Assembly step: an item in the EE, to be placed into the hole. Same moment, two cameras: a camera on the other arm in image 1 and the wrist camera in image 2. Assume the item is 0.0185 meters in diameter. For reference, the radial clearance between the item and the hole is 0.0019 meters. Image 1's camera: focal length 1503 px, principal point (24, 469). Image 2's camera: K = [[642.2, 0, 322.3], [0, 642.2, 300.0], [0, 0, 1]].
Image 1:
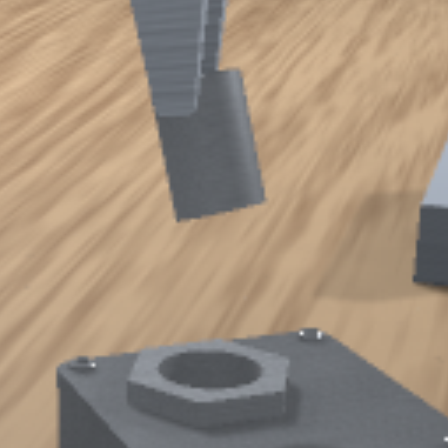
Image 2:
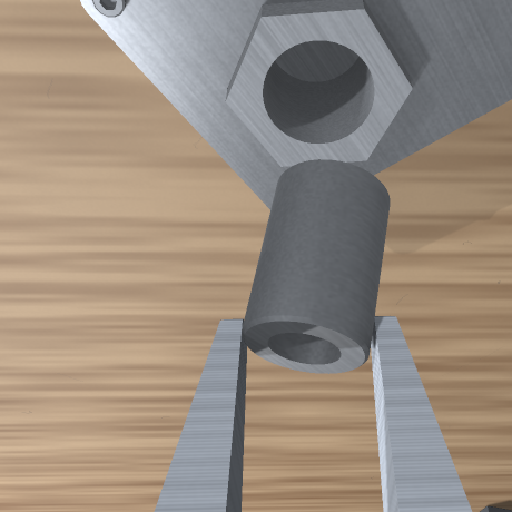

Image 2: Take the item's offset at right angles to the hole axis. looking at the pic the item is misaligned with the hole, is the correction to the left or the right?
to the left
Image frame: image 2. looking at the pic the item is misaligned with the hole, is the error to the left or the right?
to the right
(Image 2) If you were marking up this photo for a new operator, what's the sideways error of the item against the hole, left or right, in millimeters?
Right, 1 mm
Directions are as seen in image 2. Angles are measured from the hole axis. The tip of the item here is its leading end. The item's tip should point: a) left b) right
a
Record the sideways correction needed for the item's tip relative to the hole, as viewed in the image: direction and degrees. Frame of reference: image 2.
Left, 12°
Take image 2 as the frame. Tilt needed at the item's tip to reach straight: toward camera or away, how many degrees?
Away, 15°
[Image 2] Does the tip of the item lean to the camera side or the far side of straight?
It leans to the camera side, by 15°.
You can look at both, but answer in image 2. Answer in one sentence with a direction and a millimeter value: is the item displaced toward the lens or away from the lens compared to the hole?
It is displaced 1 mm toward the lens.
